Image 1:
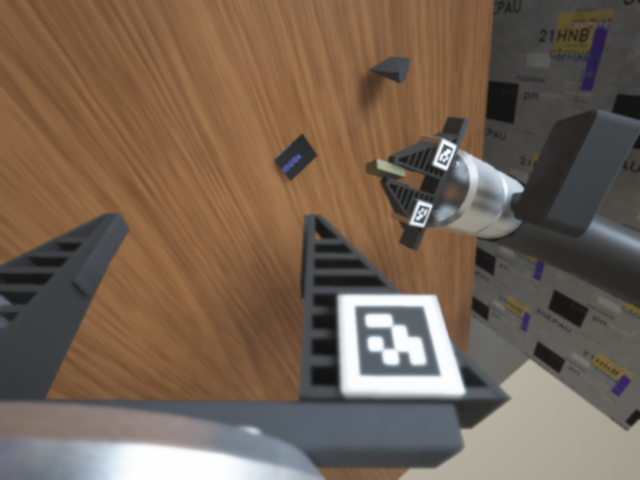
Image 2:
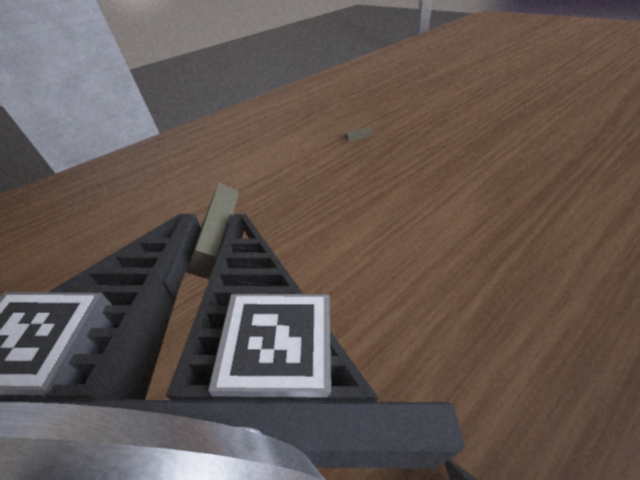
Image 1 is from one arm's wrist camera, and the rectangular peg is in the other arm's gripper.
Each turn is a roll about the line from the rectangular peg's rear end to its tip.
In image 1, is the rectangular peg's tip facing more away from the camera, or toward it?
Toward
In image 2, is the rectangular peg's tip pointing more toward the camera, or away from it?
Away
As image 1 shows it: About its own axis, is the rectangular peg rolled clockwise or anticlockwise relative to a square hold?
Anticlockwise
